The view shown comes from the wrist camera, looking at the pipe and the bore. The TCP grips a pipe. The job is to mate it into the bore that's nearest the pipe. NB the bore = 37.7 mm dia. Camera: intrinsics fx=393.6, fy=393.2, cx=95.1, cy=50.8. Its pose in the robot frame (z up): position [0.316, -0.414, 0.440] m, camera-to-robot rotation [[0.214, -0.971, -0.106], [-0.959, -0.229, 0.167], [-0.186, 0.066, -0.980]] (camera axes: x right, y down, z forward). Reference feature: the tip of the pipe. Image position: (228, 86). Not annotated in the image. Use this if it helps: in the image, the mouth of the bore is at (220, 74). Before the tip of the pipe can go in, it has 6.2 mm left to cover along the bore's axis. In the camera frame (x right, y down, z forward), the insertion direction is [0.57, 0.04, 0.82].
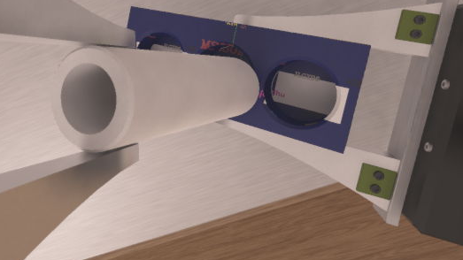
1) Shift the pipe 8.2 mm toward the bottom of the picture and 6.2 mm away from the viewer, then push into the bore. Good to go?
Not yet. That move goes the wrong way. Swing the pipe's back end 3° toward the viewer, pivoting on its tip. Shift the pipe 8.2 mm toward the top of the picture and 6.2 mm away from the viewer. Then guide it straight in.

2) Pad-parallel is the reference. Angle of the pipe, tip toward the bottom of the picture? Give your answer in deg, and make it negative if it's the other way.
0

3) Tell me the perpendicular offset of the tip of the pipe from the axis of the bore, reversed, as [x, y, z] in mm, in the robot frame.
[5.5, 7.9, -3.6]

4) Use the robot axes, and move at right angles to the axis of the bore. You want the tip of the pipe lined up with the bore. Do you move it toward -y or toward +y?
+y

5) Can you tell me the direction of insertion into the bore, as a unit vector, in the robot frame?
[0.00, -0.42, -0.91]

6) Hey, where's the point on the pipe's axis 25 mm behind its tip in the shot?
(213, 87)

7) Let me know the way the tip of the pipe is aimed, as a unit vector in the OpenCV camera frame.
[0.61, 0.04, 0.79]

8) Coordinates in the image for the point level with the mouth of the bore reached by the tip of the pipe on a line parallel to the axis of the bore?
(231, 86)
